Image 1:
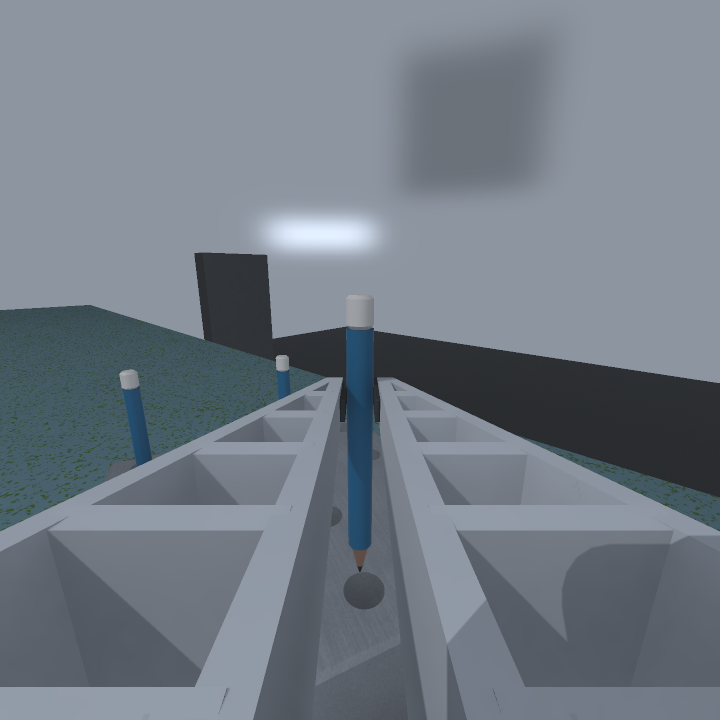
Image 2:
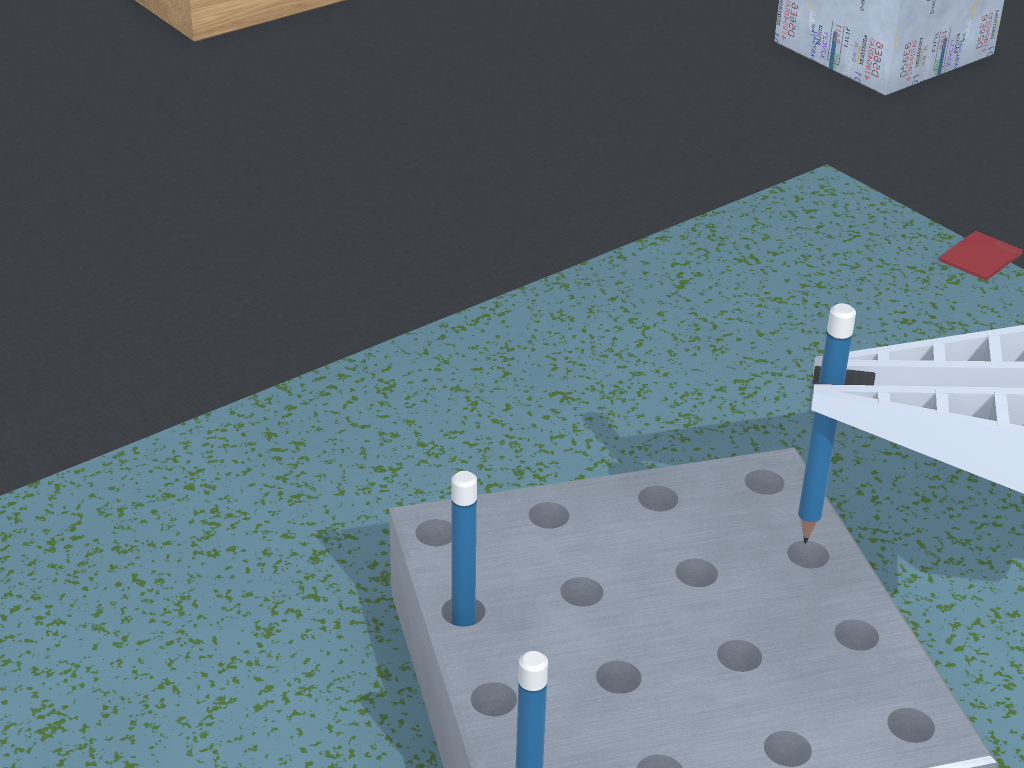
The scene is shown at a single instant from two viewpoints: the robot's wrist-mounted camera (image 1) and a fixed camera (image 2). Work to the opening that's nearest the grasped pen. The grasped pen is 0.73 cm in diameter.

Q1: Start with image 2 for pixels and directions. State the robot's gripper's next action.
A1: It's lined up and straight, so slide it straight in.

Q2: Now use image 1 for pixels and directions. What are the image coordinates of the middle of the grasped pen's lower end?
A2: (359, 570)

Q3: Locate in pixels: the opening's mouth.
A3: (364, 589)

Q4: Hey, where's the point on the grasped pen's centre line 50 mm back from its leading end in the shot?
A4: (359, 429)

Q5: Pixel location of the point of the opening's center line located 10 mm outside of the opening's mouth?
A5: (364, 564)

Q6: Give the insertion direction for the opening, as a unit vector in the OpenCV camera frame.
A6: [0.00, 0.97, 0.25]

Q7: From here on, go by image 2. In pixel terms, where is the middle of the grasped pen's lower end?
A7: (805, 542)

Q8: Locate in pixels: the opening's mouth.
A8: (808, 554)

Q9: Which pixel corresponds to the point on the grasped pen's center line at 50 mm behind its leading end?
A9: (826, 414)

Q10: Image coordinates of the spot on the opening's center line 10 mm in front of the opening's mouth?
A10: (812, 530)

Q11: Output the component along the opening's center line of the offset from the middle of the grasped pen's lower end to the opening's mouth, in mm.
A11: 5.8 mm

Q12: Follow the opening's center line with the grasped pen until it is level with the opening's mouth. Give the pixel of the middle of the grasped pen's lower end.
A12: (803, 556)

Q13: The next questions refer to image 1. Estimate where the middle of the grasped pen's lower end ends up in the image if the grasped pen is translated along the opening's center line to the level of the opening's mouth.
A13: (359, 585)

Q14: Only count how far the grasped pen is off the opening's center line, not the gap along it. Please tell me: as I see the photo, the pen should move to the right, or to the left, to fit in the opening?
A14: To the right

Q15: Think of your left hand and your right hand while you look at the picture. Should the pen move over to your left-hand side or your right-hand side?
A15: It should move over to the right-hand side.
